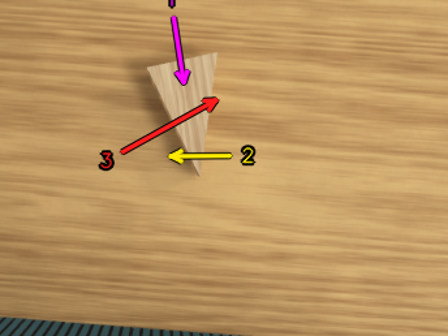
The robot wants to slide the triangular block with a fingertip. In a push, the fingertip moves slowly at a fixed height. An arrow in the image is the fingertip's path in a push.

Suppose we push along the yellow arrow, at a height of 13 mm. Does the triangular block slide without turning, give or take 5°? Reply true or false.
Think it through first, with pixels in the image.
The push goes from (230, 155) to (171, 156).
In the image, it goes mostly left.
The center of mass is at (187, 103).
The push's line passes below the center of mass.
Pushing left, below the center of mass, turns it clockwise.
Answer: false
